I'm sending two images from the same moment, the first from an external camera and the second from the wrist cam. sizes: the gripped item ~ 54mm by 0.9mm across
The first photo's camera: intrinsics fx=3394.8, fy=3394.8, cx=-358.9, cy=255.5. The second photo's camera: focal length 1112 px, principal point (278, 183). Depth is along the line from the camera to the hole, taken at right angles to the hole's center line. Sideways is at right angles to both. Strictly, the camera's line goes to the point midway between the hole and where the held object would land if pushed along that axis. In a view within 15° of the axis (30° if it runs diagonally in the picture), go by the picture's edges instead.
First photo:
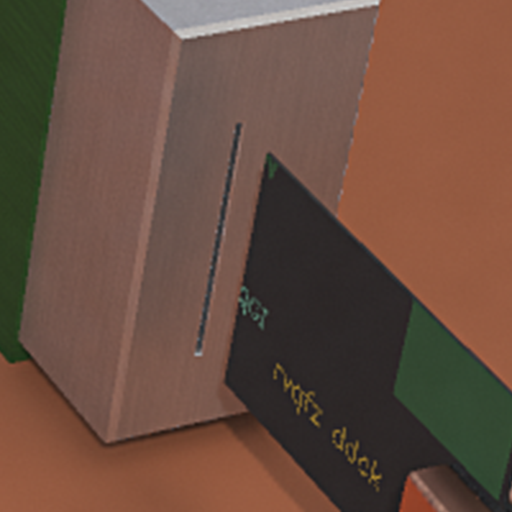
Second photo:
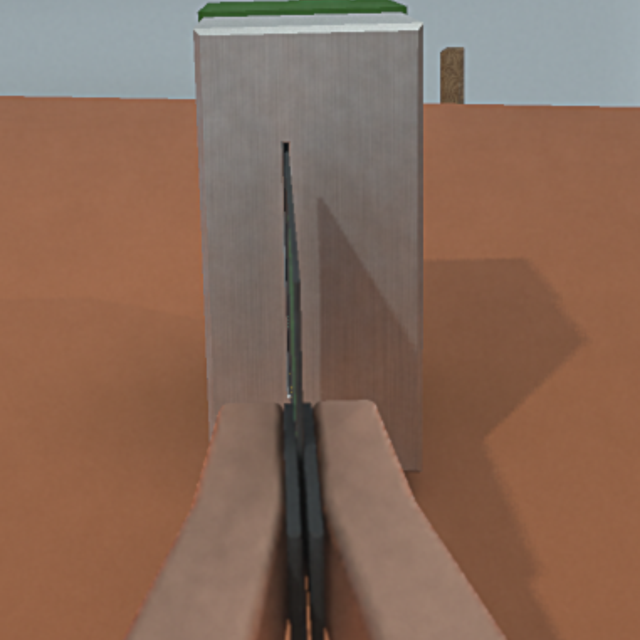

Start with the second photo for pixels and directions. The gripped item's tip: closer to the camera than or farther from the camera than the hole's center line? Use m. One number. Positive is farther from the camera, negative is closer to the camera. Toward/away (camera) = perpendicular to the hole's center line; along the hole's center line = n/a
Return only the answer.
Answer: 0.000

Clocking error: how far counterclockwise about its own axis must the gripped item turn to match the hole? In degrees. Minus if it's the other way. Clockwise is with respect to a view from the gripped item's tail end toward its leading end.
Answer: 0

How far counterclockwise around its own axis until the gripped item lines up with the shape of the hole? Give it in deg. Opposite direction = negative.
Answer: 0

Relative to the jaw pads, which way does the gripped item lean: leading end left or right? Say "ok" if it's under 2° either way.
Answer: ok

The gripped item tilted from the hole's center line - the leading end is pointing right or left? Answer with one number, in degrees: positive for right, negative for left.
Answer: 0

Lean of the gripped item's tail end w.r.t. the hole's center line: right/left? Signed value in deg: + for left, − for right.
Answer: 0
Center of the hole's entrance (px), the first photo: (219, 241)
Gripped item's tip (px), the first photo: (245, 269)
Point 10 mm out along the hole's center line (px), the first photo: (245, 269)
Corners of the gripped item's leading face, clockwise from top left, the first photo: (264, 158), (268, 158), (228, 375), (224, 376)
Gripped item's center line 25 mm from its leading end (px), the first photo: (314, 341)
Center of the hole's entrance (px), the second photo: (288, 272)
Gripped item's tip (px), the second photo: (289, 286)
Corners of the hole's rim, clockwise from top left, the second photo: (282, 147), (289, 147), (294, 390), (288, 390)
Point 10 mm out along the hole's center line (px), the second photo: (289, 286)
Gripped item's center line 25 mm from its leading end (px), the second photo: (292, 328)
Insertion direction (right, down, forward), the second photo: [-0.01, -0.20, 0.98]
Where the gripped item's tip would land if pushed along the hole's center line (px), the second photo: (288, 271)
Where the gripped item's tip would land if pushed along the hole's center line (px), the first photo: (219, 241)

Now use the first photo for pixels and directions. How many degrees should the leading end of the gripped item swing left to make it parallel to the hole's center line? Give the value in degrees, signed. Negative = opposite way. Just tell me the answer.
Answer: 0
